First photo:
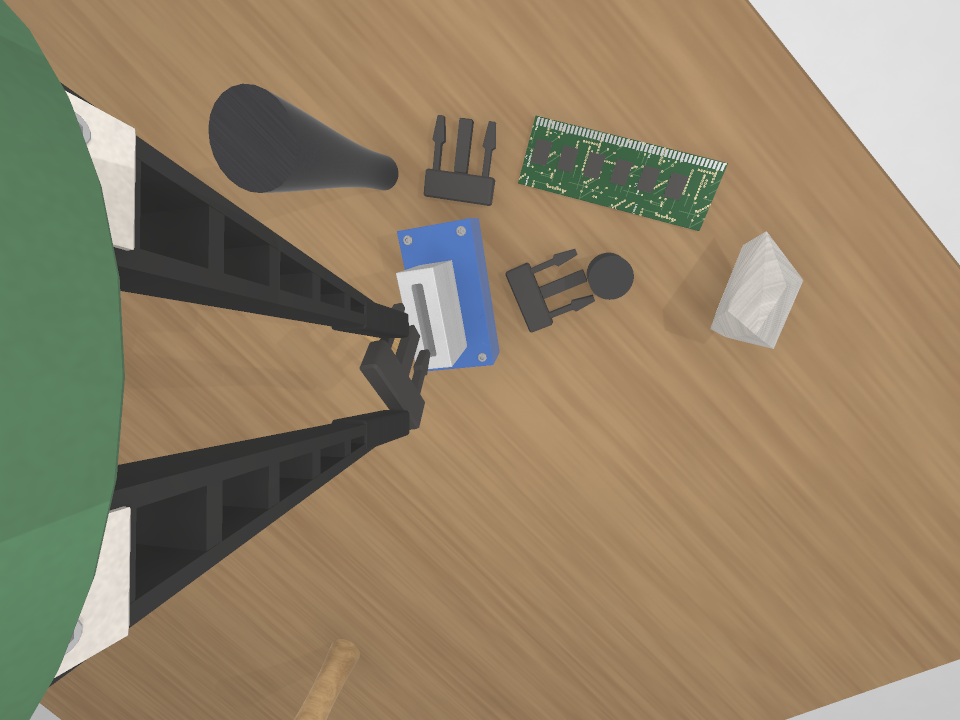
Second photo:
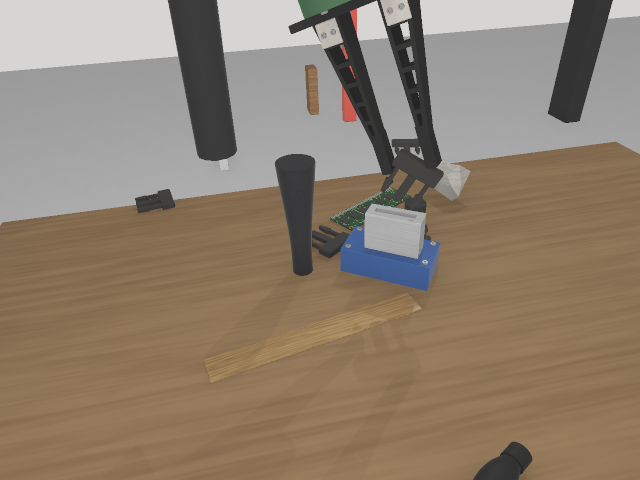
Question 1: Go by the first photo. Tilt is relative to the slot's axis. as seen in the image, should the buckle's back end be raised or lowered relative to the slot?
it should be raised.
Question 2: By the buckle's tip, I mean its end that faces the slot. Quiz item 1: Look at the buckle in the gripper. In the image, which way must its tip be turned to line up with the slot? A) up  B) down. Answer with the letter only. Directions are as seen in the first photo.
B
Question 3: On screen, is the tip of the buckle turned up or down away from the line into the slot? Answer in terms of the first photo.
up
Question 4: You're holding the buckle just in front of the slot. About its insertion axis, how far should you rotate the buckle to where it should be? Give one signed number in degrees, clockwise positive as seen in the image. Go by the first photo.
+5°
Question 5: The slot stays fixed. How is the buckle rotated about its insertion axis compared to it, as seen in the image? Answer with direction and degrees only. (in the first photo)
counterclockwise 5 degrees
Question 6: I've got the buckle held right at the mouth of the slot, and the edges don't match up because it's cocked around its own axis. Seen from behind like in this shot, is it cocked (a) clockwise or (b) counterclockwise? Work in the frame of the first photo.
b
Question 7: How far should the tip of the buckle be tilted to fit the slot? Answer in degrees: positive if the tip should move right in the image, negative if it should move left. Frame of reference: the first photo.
+4°
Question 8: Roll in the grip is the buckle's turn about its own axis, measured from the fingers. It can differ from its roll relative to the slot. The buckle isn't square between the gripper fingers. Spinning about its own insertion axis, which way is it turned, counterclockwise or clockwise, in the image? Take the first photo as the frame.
counterclockwise
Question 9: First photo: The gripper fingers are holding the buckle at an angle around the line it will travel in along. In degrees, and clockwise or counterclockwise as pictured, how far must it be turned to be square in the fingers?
12 degrees, clockwise
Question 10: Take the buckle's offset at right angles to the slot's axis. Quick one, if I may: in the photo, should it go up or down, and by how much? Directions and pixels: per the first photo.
Up, 0.9 mm
